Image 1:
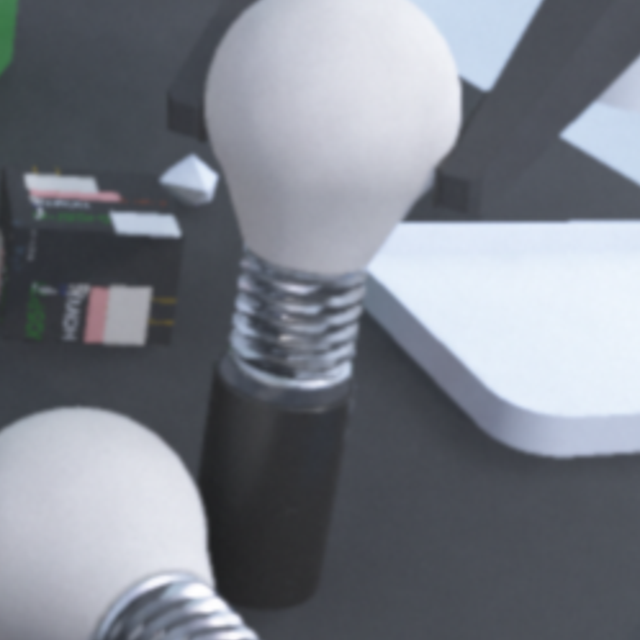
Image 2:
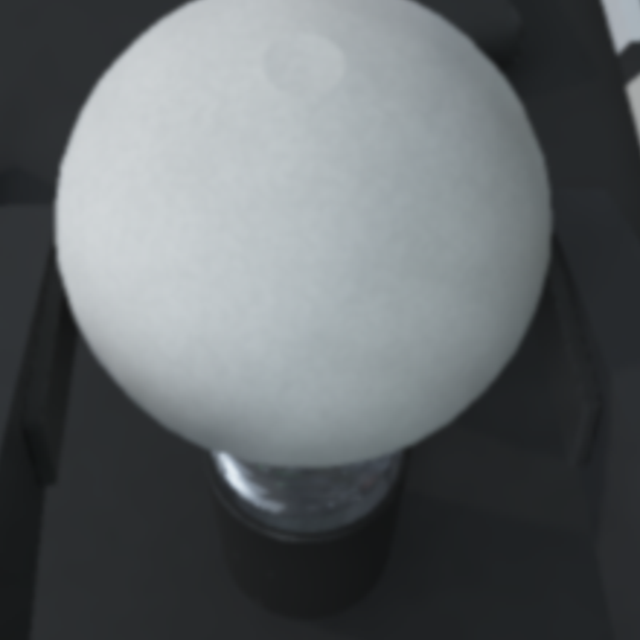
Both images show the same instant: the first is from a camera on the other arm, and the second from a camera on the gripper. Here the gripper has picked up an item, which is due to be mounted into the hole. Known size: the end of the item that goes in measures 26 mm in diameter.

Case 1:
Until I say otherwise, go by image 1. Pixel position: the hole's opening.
[284, 374]
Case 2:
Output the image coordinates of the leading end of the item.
[288, 363]
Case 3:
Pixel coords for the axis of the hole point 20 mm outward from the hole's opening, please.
[299, 286]
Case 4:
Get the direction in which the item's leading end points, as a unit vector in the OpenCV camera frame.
[-0.13, 0.94, 0.32]
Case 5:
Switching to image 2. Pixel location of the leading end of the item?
[303, 436]
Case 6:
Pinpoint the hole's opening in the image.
[306, 444]
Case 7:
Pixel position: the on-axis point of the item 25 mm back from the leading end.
[303, 359]
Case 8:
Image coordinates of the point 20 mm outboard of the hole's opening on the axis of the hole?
[307, 385]
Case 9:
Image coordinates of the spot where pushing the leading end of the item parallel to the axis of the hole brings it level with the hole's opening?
[303, 444]
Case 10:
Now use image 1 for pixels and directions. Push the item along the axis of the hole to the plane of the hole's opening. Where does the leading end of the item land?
[286, 375]
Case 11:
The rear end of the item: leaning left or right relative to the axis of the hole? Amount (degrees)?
0°
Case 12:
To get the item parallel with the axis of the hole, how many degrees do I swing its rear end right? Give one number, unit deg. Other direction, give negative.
0
